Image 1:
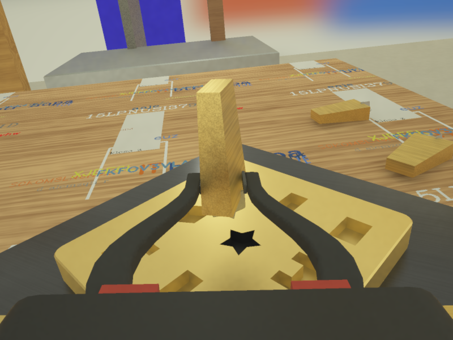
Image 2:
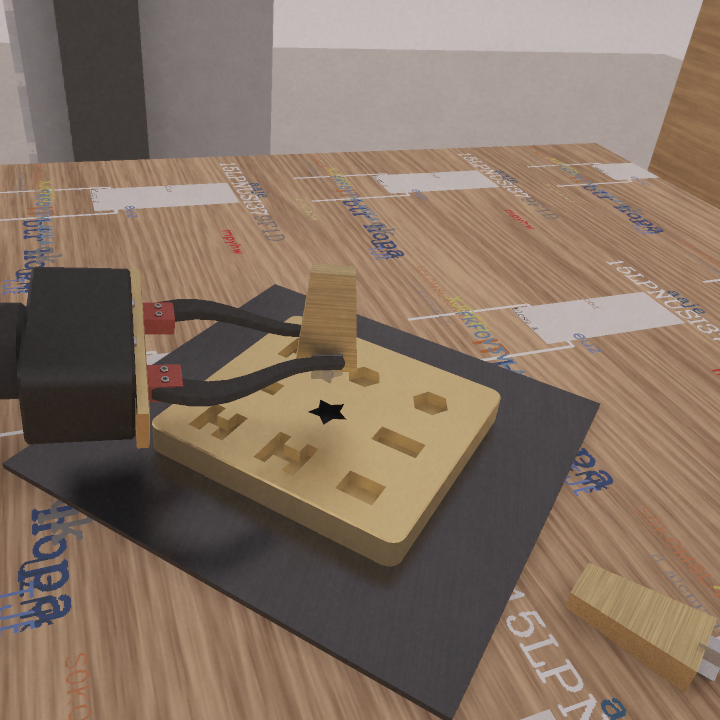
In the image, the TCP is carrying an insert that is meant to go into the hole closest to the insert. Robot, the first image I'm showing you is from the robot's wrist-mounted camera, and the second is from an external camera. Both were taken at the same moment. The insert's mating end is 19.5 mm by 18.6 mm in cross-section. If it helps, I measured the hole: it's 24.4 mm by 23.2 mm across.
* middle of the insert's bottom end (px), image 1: (227, 209)
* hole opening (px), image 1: (240, 240)
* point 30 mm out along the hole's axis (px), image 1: (237, 197)
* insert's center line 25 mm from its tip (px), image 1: (223, 169)
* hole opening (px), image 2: (328, 411)
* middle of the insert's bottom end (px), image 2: (325, 374)
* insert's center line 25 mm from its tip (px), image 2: (328, 338)
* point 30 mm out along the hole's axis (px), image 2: (331, 371)
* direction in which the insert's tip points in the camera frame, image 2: [-0.09, 0.82, 0.56]
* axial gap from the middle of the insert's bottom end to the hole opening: 23.7 mm
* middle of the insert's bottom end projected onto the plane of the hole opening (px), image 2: (322, 405)
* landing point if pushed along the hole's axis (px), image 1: (230, 243)
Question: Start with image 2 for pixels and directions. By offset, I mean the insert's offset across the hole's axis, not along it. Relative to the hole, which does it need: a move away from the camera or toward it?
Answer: toward
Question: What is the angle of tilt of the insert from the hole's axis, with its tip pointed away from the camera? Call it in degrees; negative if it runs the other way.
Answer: 0
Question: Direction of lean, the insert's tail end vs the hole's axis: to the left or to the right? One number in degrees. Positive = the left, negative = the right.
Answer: 0
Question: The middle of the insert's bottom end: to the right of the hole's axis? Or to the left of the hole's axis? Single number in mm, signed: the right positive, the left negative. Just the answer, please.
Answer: -3.7
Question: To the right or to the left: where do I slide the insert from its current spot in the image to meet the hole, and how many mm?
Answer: To the right, 3.7 mm
